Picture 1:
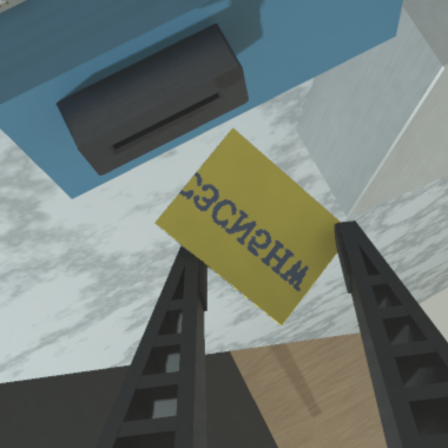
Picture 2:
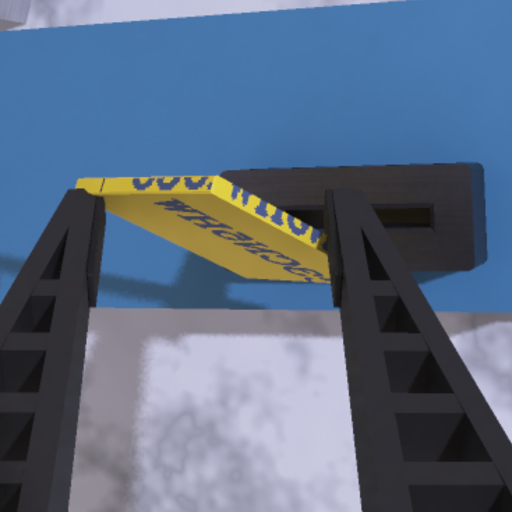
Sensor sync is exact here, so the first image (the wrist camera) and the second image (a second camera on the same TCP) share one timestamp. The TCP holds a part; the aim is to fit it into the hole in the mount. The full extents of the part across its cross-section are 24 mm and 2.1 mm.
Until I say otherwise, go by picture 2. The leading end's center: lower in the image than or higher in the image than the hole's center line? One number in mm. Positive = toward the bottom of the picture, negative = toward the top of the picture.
6
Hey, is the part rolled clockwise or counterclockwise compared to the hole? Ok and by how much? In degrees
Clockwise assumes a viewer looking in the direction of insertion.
5° clockwise
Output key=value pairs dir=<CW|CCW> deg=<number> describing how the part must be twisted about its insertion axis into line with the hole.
dir=CCW deg=5
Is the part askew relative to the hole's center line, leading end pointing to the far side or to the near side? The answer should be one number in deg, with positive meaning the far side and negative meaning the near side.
-19
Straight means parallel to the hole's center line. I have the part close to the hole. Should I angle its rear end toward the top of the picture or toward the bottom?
Bottom
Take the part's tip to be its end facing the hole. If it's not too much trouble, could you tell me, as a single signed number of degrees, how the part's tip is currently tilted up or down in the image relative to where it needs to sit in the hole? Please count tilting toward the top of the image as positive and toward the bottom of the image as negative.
-29°
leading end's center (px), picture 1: (193,175)
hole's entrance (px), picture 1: (167,123)
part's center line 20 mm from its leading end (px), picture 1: (272,241)
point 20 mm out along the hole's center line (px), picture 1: (209,202)
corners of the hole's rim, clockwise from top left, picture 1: (112,147), (219,93), (221,100), (116,152)
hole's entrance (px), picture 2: (342,219)
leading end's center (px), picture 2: (315,274)
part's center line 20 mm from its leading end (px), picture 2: (211,221)
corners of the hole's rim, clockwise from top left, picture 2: (259,210), (428,208), (429,227), (259,229)
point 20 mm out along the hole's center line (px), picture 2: (301,227)
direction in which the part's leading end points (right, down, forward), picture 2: [0.68, 0.40, 0.62]
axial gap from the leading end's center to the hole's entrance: 16 mm
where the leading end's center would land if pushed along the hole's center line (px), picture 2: (346,264)
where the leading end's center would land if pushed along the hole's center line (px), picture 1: (158,109)
